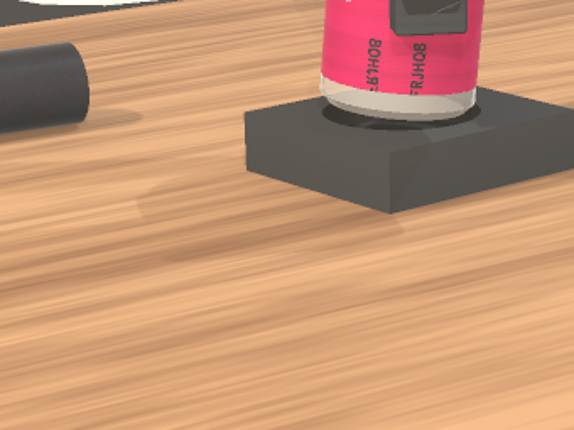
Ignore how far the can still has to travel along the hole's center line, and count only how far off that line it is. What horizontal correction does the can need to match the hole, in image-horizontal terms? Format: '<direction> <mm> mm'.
right 1.0 mm
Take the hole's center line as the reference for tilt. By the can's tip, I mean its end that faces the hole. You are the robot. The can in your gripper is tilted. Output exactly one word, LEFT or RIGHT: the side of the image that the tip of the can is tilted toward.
LEFT
